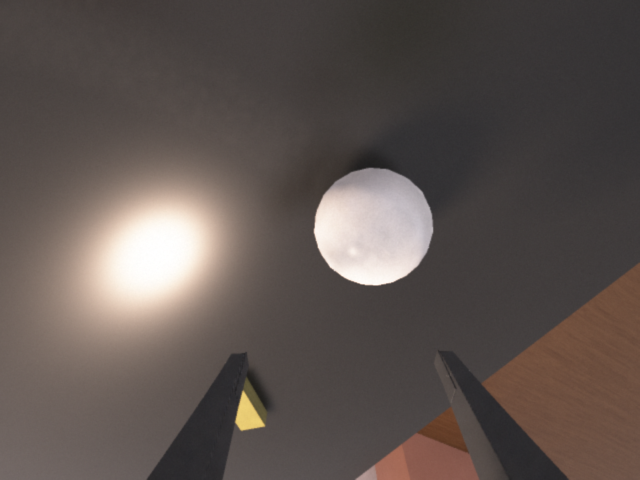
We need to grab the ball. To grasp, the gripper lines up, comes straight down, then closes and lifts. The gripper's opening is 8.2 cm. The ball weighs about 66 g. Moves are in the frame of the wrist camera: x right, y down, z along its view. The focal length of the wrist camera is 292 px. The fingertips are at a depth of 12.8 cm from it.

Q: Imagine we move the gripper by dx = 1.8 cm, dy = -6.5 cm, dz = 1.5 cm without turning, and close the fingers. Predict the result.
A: It's held firmly, and lifts cleanly.

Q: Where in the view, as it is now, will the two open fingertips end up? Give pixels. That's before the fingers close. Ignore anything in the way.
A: (293, 213) and (460, 212)

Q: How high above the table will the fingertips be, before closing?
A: 3.6 cm

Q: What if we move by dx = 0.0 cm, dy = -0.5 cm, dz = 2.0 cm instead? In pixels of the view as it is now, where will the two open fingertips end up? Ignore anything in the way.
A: (257, 332) and (420, 331)

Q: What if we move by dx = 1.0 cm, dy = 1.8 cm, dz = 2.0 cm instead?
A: (278, 378) and (440, 376)

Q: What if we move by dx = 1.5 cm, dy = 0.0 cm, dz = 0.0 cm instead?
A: (282, 358) and (470, 356)

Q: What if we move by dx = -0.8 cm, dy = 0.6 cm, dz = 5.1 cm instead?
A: (256, 335) and (390, 334)

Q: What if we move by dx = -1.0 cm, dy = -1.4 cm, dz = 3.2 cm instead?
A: (243, 308) and (393, 307)

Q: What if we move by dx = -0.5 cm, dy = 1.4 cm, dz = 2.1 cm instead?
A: (248, 369) and (409, 367)

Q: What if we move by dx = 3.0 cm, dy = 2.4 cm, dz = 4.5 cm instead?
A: (317, 368) and (455, 366)

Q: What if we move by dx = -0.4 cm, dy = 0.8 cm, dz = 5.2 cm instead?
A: (261, 336) and (395, 335)
